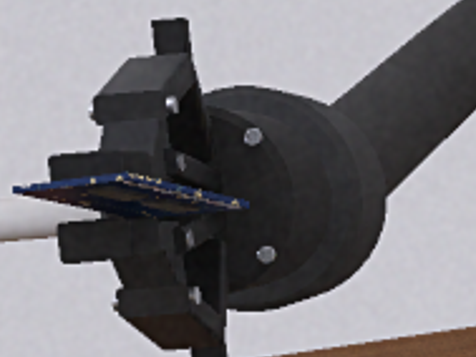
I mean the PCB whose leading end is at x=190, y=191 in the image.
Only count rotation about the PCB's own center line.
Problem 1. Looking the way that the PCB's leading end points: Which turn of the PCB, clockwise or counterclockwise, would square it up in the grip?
clockwise
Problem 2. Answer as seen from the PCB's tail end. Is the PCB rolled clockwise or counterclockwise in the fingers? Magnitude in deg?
15° counterclockwise
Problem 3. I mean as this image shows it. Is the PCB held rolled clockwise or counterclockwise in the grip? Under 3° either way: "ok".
clockwise
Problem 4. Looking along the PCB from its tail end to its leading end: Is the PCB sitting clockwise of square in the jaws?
no
